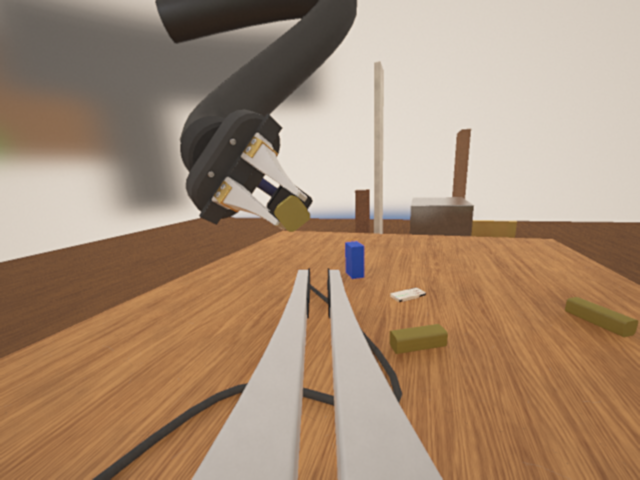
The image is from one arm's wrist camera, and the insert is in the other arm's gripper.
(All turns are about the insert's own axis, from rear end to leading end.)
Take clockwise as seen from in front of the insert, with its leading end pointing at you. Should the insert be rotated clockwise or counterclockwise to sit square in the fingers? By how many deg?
counterclockwise, 17°
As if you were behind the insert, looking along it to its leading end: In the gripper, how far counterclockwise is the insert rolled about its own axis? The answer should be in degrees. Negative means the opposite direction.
17
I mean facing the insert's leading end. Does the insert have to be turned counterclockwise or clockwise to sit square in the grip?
counterclockwise
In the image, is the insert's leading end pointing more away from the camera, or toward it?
toward
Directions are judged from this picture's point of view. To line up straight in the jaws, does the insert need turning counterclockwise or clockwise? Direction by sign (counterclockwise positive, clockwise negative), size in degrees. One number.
17
